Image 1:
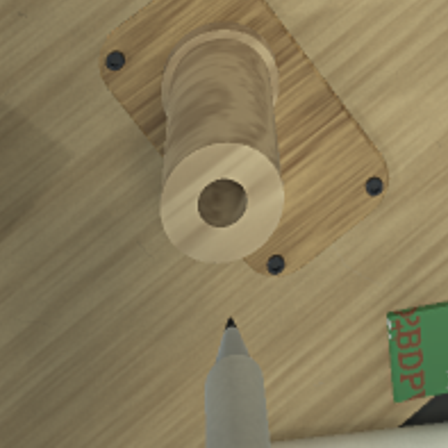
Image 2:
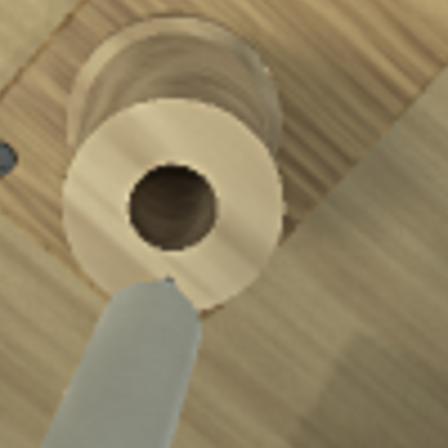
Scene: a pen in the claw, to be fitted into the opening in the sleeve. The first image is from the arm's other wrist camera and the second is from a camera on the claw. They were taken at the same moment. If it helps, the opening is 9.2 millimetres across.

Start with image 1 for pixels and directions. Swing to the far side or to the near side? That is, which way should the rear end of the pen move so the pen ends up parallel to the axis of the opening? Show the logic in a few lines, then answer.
If it were straight, the pen would be seen about 36° from end-on
It's seen about 31° from end-on
Its rear end leans 36 - 31 = 5° to the near side, so its leading end points to the far side
Answer: far side

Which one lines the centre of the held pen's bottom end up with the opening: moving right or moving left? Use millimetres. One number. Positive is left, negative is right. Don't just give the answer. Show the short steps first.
Leading end at [230, 320], opening at [222, 203]
Gap along the axis ≈ 31.0 mm
Pushed straight in, it lands at [227, 202]
Its miss has a component of 4.9 px right
Scale that way ≈ 5.47 px/mm
Offset = 4.9 / 5.47 = 0.9 mm
Answer: 0.9

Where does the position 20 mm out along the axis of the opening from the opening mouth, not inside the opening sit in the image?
[223, 274]

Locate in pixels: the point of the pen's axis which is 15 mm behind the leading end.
[234, 385]

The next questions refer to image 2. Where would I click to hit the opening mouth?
[172, 208]

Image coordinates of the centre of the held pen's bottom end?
[169, 280]

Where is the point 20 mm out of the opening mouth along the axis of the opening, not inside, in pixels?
[172, 258]

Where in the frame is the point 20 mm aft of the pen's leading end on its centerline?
[143, 349]

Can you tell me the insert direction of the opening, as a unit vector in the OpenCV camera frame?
[0.00, -0.26, 0.97]

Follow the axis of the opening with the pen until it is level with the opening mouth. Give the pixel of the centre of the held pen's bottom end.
[170, 199]

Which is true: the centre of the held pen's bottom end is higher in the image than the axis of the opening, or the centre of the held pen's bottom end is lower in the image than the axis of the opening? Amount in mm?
higher, 0.9 mm

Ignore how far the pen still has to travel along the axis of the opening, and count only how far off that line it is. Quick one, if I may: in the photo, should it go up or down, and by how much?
Down, 0.9 mm
